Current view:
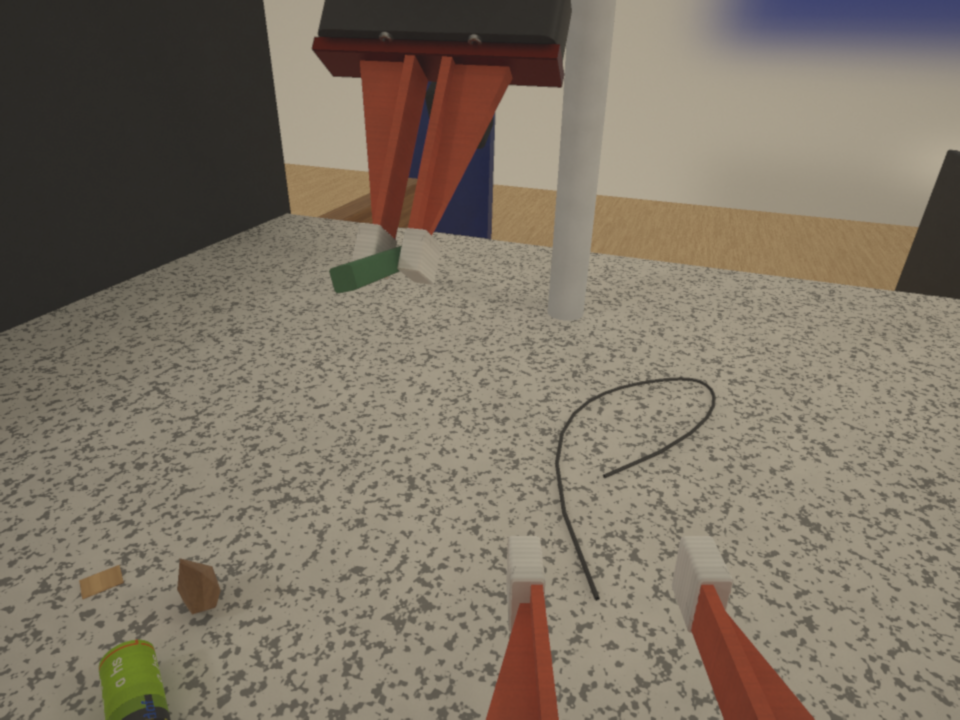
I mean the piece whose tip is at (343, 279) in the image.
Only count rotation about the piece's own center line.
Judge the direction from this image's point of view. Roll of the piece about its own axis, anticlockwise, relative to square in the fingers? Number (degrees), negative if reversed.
17.4
